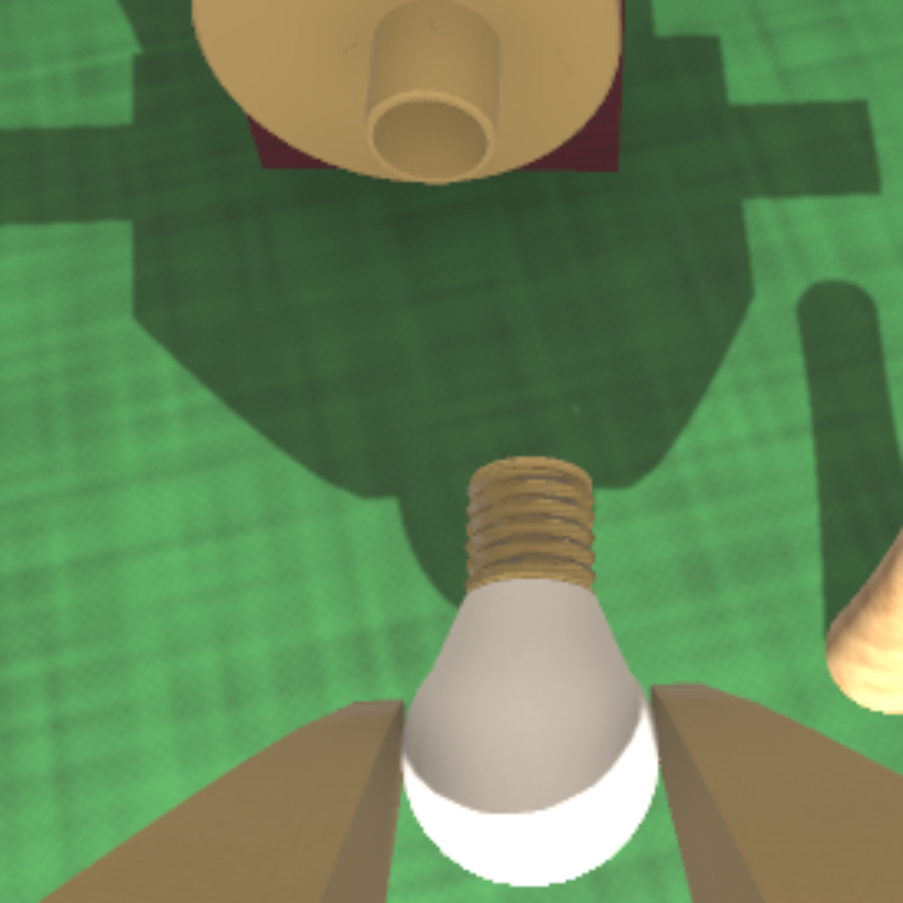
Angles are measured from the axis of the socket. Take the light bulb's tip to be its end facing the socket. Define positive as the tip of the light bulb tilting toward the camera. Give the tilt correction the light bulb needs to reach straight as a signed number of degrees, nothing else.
-2
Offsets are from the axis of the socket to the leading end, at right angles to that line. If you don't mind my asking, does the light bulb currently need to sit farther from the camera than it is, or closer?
farther
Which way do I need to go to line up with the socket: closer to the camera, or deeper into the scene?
Deeper into the scene.
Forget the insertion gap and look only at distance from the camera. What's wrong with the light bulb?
Too close to the camera.
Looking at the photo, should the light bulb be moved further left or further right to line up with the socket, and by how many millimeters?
Further left, 17.1 mm
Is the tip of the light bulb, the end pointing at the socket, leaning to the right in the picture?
No
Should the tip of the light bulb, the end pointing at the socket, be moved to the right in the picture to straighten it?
Yes
